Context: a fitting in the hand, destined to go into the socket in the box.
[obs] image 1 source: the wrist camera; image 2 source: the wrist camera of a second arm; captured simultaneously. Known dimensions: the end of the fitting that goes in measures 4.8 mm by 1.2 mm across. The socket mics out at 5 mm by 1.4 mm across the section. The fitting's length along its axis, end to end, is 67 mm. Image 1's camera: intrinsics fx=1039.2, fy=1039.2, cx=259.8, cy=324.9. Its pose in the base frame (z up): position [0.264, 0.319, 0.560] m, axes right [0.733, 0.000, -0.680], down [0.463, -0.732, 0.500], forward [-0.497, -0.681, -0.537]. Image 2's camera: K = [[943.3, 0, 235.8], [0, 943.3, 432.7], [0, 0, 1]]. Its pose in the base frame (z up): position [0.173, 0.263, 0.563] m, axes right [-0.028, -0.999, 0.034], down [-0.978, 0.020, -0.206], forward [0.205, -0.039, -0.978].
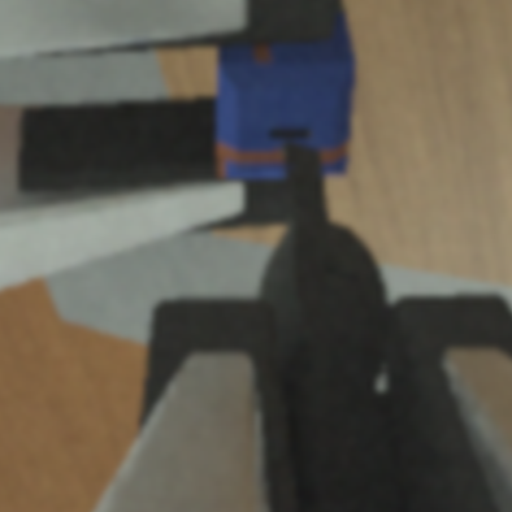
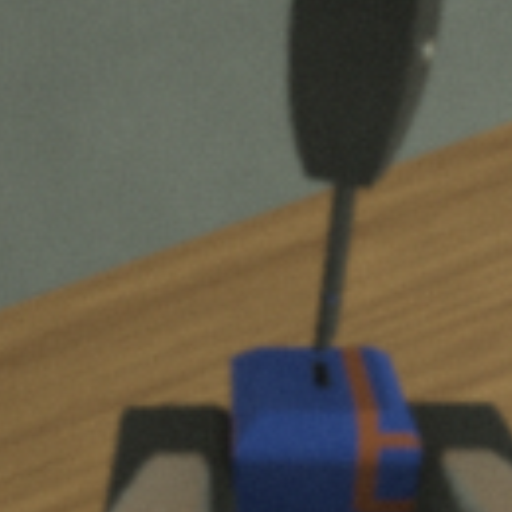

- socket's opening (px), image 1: (290, 133)
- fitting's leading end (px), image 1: (301, 148)
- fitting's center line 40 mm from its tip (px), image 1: (333, 421)
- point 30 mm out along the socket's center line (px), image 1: (309, 303)
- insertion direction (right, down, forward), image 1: [-0.04, -0.68, 0.73]
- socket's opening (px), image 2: (321, 374)
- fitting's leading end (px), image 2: (325, 342)
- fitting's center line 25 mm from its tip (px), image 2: (364, 45)
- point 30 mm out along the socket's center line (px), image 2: (343, 14)
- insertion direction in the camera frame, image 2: [0.00, 0.84, 0.55]
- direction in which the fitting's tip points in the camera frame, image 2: [-0.07, 0.84, 0.54]
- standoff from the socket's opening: 2.7 mm
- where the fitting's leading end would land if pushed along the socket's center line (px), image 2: (323, 368)
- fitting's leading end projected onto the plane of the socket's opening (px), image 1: (299, 136)

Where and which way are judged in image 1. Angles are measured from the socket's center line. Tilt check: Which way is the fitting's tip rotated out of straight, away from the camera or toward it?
The tip is rotated 3.6° toward the camera.

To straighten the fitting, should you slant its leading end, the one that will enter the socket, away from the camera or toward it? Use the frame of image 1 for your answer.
away

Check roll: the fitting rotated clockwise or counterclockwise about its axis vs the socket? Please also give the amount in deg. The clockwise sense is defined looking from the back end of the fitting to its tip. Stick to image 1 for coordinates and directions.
clockwise, 22.8°

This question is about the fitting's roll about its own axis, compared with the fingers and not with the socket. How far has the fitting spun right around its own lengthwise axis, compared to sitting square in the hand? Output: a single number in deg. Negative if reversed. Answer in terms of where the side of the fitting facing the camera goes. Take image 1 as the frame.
22.8
